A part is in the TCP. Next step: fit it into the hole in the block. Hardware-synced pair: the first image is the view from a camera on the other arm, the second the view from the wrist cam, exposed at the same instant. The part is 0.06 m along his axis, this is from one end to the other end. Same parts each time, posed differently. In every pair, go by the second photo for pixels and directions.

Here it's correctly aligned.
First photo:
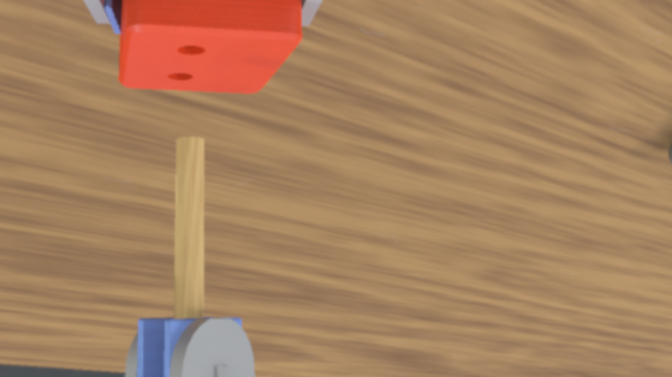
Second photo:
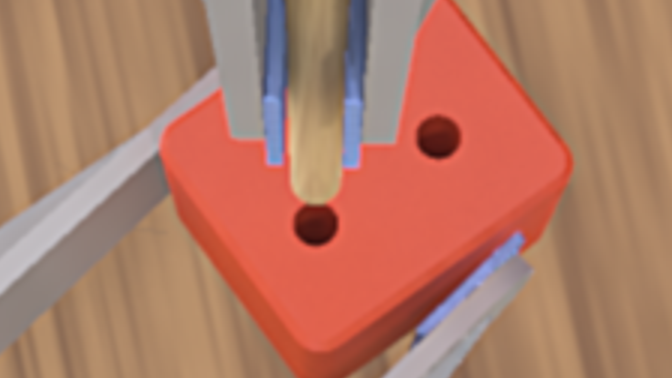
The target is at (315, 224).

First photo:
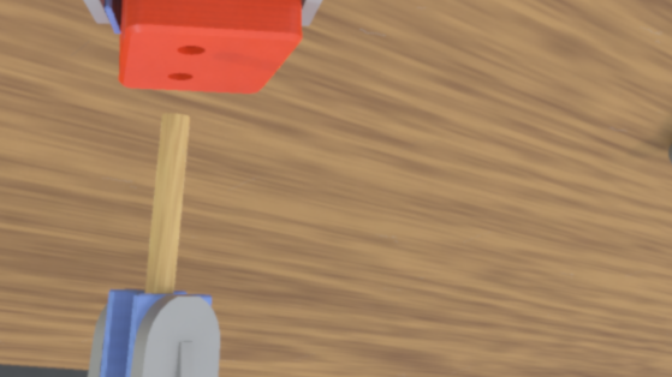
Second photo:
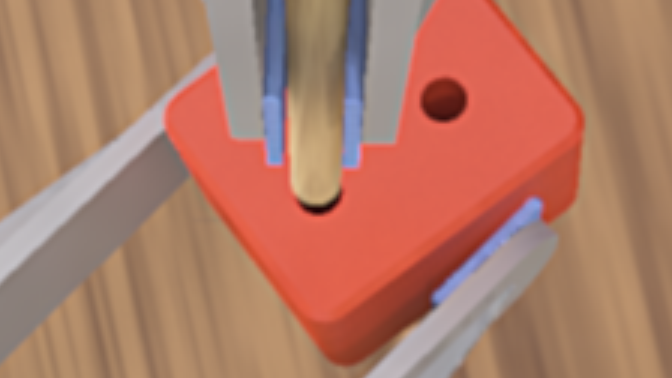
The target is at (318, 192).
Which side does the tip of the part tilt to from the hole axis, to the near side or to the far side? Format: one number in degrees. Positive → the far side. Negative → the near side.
2.6
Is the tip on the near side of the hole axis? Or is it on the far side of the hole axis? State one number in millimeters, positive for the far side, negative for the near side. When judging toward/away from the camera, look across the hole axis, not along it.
-3

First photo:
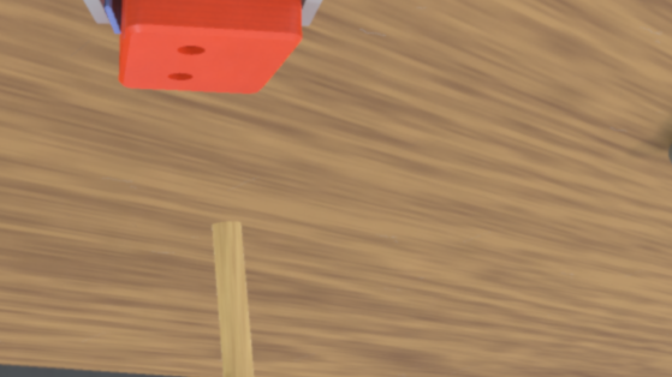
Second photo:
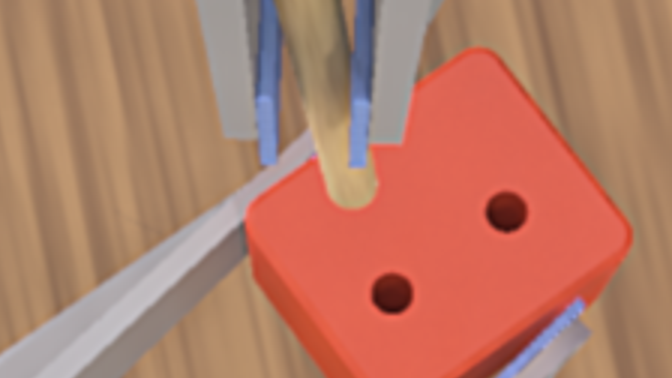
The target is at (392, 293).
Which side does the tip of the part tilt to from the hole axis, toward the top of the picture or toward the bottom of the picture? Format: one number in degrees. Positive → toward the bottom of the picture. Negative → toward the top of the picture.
0.9
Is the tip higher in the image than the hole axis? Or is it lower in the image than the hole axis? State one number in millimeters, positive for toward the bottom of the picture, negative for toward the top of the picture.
-4
